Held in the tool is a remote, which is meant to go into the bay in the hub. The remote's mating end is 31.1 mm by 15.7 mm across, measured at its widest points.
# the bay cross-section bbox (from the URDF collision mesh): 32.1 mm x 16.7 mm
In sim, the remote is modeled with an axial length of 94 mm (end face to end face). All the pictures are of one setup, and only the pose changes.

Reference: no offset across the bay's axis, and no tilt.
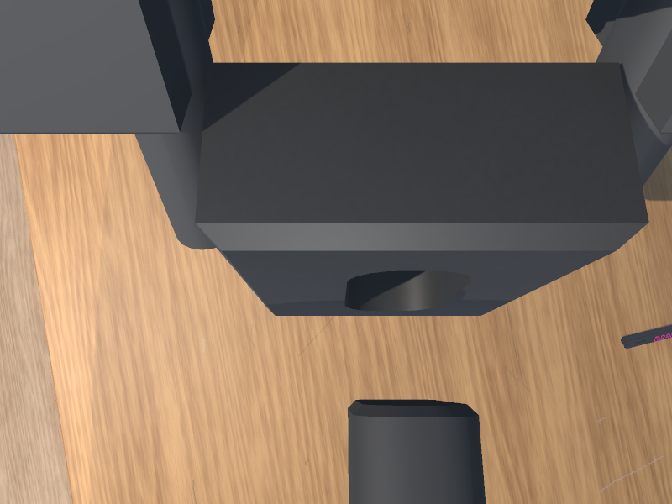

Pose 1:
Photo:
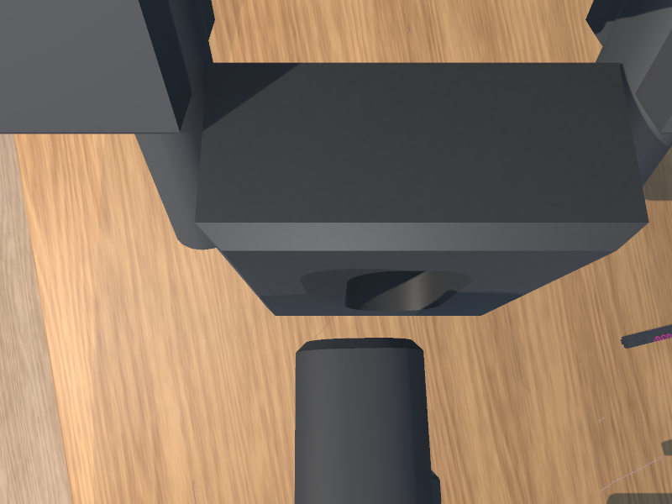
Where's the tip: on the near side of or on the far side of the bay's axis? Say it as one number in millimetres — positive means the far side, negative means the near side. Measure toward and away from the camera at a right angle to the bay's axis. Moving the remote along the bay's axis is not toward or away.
-4.2

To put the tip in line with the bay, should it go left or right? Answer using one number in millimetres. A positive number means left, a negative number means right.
-6.2

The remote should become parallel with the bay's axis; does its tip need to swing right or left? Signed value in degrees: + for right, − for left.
1

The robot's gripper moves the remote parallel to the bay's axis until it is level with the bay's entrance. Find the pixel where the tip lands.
[358, 290]

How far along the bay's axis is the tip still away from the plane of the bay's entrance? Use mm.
8.3 mm

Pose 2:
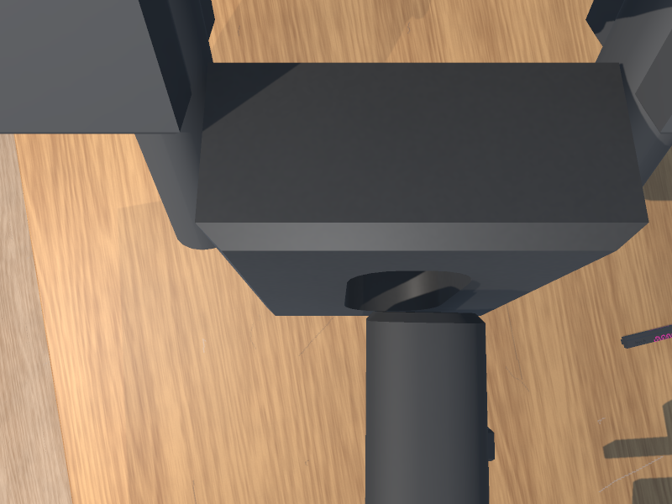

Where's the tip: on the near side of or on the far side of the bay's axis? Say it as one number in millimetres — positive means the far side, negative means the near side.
2.0

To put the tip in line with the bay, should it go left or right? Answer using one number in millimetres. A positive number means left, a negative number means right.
2.6

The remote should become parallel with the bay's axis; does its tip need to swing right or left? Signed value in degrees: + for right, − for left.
-2

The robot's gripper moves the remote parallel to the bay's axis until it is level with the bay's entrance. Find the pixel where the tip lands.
[416, 297]

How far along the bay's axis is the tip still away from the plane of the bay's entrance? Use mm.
2.4 mm

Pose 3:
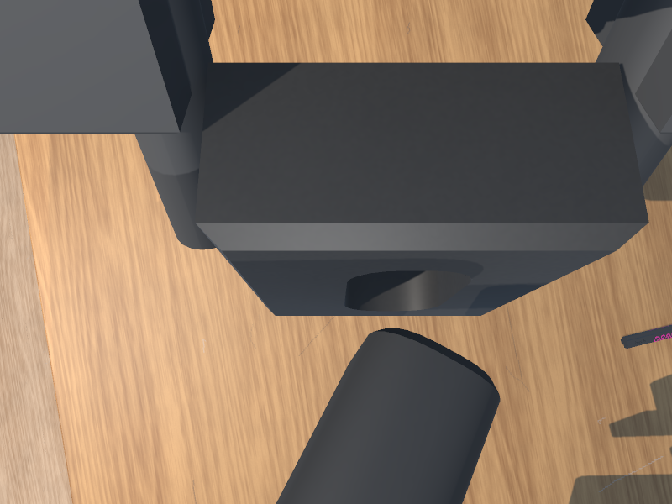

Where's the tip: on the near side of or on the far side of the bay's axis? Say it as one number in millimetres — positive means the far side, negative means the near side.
-8.4

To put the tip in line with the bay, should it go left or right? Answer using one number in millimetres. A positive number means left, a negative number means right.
1.7

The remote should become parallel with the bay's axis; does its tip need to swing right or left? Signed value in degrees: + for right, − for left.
-26

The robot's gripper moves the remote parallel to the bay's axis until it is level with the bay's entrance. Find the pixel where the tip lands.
[411, 283]

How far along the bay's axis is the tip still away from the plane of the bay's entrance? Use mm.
11.7 mm
